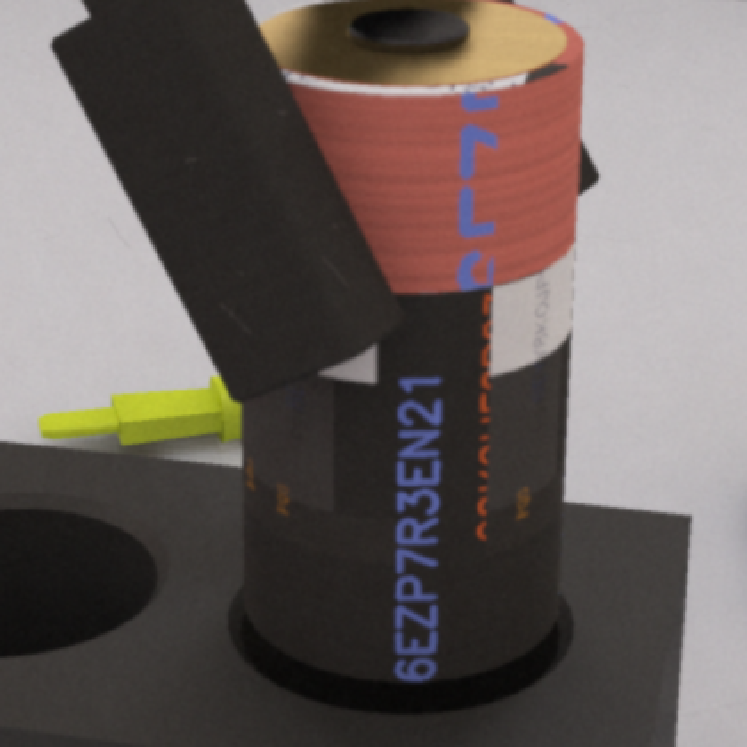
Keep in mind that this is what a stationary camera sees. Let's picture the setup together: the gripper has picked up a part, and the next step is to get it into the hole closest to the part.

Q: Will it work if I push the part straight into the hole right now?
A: Yes. It's lined up and straight, so guide it straight in.
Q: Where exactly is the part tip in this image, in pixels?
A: (401, 599)
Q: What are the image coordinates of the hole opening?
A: (400, 618)
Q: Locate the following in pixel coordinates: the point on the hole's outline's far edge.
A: (401, 540)
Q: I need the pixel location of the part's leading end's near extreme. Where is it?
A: (400, 685)
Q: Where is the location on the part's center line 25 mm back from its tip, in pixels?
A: (403, 383)
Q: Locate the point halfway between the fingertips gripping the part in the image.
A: (430, 284)
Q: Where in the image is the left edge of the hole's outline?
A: (241, 614)
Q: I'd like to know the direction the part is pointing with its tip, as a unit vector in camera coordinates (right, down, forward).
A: [0.01, 0.92, 0.40]
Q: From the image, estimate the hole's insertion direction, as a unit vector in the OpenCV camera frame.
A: [0.01, 0.92, 0.40]
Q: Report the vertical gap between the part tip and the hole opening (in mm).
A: 2
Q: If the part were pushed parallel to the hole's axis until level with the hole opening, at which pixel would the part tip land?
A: (400, 618)
